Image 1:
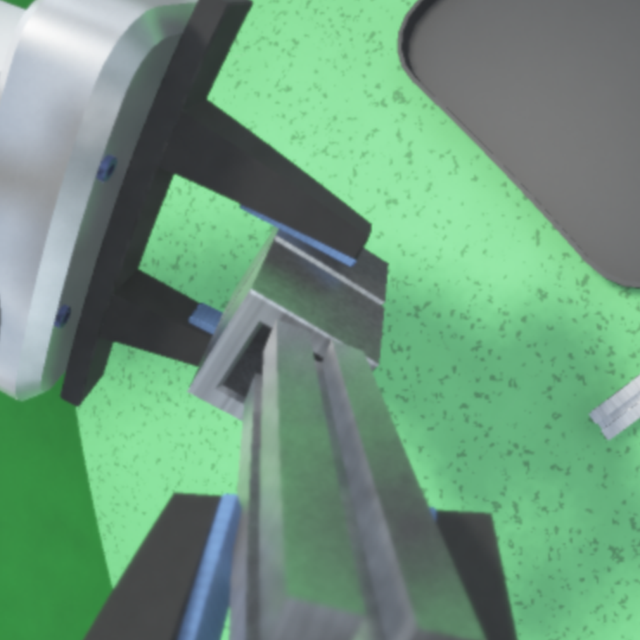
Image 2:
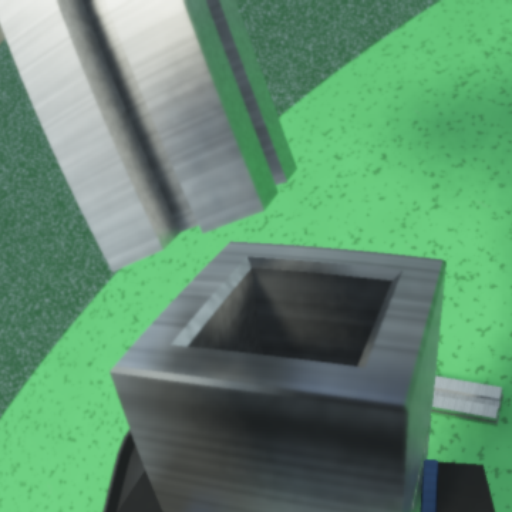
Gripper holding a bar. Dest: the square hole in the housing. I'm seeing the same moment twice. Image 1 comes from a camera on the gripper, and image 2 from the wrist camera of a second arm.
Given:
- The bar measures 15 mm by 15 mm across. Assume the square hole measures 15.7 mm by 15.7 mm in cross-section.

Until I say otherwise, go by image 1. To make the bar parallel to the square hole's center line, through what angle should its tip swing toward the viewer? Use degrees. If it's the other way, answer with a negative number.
17.9
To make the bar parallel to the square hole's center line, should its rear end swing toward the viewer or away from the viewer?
Away
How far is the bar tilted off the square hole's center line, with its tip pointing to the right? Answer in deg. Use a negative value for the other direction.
-6.3
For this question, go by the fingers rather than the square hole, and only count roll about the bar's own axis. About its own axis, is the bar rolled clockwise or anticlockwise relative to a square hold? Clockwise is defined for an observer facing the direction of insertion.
Clockwise
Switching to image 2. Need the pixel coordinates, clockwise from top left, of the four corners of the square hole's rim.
(251, 260), (392, 272), (356, 360), (183, 339)
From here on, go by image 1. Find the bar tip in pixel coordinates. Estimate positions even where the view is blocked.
(303, 377)
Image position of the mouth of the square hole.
(278, 379)
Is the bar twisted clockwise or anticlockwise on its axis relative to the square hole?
Anticlockwise
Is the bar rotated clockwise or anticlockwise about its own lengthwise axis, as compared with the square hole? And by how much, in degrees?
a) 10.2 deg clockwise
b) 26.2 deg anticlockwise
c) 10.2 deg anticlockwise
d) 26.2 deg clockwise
c
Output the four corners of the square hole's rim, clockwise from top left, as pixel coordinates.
(261, 326), (339, 371), (294, 427), (221, 387)
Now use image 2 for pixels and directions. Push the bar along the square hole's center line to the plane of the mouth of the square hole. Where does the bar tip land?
(220, 288)
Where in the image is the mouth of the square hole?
(295, 302)
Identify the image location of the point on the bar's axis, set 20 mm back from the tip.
(130, 21)
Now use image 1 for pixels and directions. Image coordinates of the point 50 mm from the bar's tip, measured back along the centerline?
(327, 550)
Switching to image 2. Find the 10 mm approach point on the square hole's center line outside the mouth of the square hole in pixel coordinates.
(288, 201)
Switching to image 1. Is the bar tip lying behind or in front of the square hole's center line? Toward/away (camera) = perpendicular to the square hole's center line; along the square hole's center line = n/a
In front
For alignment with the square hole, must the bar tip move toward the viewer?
No
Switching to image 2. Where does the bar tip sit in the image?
(210, 213)
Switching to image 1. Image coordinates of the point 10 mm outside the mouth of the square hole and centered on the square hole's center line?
(268, 414)
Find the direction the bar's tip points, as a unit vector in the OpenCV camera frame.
[-0.20, -0.45, 0.87]
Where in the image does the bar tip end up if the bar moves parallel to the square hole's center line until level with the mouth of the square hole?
(309, 350)
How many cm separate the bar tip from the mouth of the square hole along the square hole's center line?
0.80 cm
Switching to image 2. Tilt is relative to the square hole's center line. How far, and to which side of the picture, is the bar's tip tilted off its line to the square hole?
16.7° to the right
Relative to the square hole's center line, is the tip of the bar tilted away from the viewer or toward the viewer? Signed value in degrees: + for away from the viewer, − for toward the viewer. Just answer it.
-8.9
